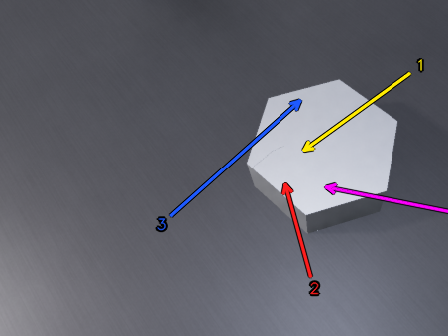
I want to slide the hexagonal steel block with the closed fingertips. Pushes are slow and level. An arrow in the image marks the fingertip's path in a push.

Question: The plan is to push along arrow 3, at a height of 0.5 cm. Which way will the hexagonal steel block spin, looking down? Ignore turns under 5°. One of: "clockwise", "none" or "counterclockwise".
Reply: clockwise
